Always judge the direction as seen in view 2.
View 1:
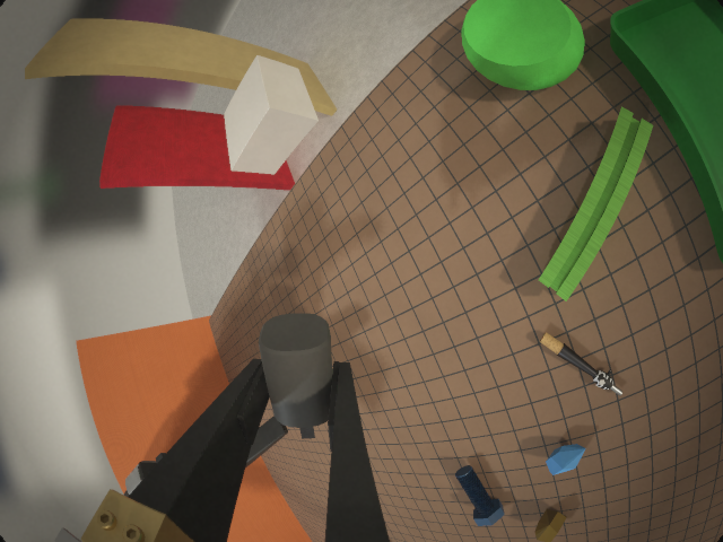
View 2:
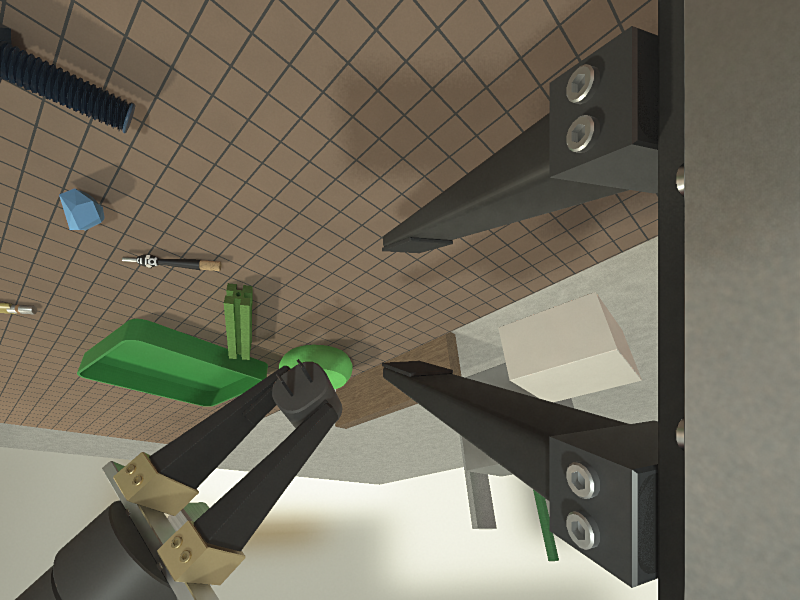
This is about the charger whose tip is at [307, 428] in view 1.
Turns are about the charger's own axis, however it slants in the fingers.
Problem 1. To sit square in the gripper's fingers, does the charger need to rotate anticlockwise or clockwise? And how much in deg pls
anticlockwise, 9.5°
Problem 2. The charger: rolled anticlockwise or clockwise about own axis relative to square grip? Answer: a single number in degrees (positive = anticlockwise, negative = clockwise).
-9.5
